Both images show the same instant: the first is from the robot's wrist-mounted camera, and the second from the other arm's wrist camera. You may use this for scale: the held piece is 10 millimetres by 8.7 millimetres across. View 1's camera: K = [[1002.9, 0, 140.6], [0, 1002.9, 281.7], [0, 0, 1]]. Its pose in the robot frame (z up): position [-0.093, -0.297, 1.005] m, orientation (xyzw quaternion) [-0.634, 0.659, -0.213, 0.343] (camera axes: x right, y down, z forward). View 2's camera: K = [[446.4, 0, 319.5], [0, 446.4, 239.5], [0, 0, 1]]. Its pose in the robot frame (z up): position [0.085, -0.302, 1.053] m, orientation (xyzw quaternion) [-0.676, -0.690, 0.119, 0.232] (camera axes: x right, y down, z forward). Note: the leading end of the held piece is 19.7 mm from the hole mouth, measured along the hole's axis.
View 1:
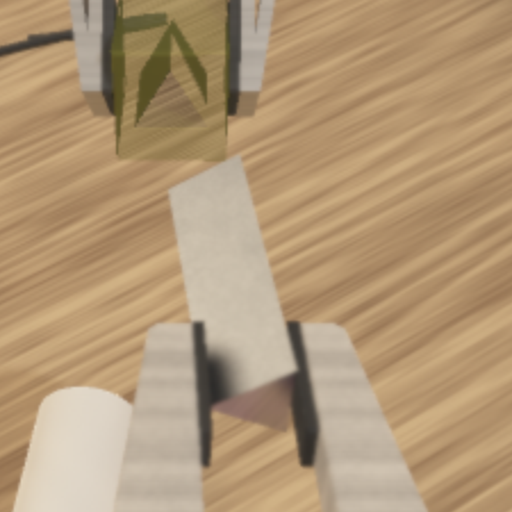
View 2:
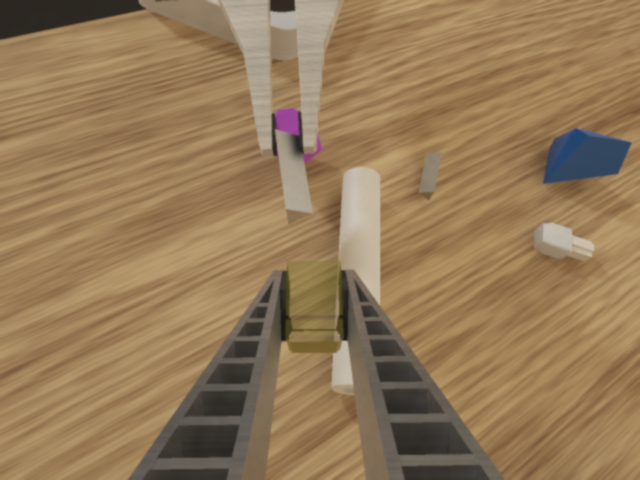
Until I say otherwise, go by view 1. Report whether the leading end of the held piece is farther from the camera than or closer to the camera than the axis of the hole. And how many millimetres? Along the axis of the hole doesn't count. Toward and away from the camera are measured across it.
0.8 mm closer

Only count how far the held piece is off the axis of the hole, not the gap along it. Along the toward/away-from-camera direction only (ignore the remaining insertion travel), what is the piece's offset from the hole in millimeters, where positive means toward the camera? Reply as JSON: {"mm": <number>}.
{"mm": 0.8}

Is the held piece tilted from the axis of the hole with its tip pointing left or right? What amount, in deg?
8° left

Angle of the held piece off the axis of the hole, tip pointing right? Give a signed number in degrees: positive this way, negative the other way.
-8

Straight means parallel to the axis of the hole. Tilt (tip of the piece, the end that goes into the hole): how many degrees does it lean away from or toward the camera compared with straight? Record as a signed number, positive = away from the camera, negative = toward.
-4°

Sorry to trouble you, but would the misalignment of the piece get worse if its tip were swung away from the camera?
No

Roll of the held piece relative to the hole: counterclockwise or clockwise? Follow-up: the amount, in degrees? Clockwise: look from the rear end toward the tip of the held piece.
32° clockwise

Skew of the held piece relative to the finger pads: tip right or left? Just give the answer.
Left

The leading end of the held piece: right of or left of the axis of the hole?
Right

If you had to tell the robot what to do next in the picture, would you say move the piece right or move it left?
I'd say move it left.

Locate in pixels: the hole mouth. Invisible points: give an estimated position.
(170, 109)

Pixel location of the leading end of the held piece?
(214, 186)

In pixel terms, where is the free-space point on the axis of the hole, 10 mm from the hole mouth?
(168, 149)

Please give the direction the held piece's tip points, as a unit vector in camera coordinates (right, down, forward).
[-0.09, -0.70, 0.71]

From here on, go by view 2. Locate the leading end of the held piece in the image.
(295, 215)

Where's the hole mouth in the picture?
(314, 271)

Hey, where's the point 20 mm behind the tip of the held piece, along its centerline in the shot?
(288, 168)

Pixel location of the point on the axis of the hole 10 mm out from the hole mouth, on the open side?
(313, 242)

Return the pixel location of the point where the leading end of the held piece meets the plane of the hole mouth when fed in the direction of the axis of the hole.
(295, 270)

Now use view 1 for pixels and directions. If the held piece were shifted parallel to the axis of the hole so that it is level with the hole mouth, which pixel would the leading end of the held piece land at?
(213, 105)

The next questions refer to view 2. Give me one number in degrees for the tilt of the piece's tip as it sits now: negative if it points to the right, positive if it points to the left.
-8°

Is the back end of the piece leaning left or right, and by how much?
Left, 8°
